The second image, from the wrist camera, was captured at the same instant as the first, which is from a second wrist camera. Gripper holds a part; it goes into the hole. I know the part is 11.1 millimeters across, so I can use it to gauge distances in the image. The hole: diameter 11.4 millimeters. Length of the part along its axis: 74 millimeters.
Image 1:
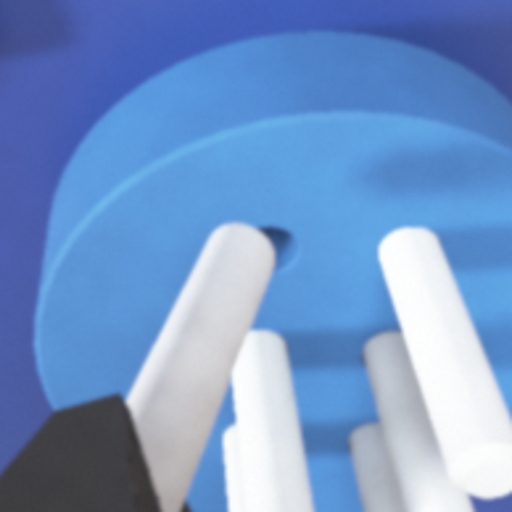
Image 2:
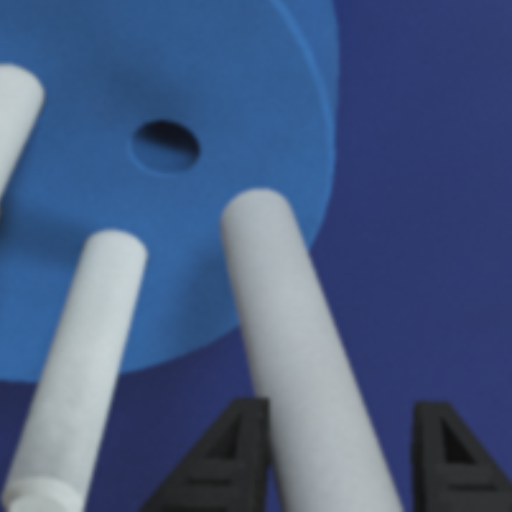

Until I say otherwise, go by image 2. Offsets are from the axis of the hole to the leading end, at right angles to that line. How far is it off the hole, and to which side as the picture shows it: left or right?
16.3 mm to the right

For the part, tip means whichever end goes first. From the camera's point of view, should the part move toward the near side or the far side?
Toward the far side.

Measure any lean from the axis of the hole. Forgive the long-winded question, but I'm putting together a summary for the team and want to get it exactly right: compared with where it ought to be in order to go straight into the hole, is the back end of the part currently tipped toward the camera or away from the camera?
Toward

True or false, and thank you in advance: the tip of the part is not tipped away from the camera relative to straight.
False

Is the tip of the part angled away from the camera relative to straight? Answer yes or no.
yes

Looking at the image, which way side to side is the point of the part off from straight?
Left

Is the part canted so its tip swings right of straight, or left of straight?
Left

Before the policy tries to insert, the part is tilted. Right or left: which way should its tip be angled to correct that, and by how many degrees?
Right, 10 degrees
